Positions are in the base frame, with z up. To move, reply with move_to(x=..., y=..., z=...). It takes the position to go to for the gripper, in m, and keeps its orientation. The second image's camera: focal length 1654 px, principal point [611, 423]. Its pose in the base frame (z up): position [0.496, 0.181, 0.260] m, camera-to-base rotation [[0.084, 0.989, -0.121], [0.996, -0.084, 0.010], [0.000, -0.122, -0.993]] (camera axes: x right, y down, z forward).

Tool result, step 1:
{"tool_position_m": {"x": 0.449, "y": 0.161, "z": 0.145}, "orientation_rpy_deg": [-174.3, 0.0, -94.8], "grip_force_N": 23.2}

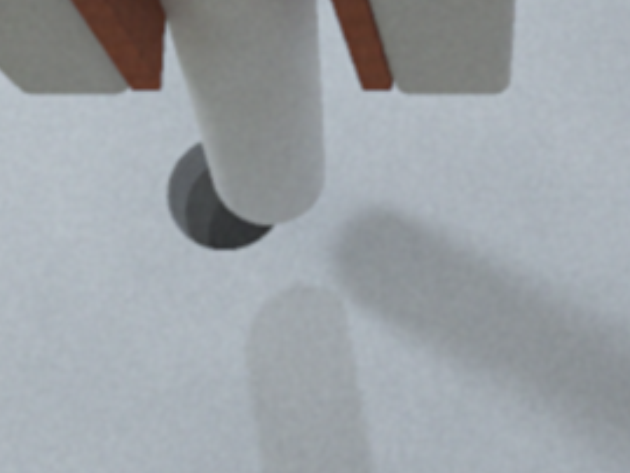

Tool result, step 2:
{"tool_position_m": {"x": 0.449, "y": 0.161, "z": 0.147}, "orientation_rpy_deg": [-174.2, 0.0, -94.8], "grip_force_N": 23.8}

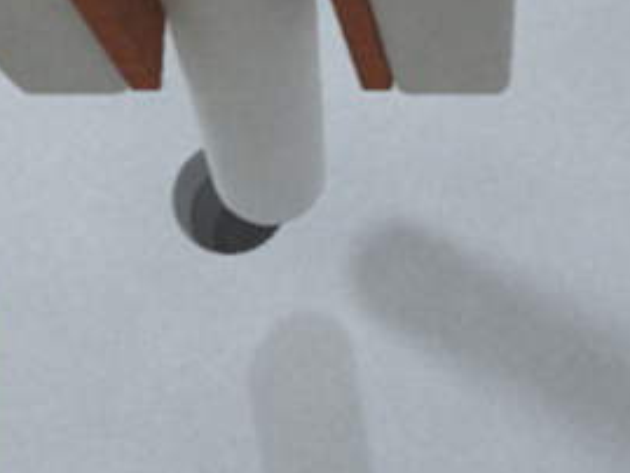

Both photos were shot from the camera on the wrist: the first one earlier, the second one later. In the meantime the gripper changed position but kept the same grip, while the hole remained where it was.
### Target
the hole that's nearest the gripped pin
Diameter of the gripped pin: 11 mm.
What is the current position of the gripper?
{"x": 0.449, "y": 0.161, "z": 0.147}

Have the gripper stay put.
move_to(x=0.449, y=0.161, z=0.147)

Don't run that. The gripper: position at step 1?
{"x": 0.449, "y": 0.161, "z": 0.145}
